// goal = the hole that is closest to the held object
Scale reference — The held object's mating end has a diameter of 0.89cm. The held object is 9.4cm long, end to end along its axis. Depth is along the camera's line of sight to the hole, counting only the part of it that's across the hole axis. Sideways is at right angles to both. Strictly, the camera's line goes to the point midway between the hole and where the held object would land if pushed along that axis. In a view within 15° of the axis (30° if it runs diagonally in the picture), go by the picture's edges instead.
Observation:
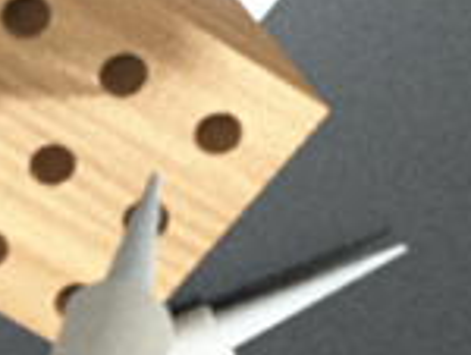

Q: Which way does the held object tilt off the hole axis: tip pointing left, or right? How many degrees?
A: Right, 15.9 degrees
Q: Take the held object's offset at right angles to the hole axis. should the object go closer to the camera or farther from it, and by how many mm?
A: closer to the camera, 5.7 mm
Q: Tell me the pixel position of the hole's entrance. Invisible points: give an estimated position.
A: (123, 75)
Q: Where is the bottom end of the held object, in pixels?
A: (155, 176)
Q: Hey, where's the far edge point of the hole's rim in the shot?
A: (133, 95)
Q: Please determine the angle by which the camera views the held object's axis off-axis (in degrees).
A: 26.5 degrees
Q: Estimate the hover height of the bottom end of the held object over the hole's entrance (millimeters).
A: 29.9 mm
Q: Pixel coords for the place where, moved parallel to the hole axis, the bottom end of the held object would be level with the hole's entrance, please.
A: (122, 105)
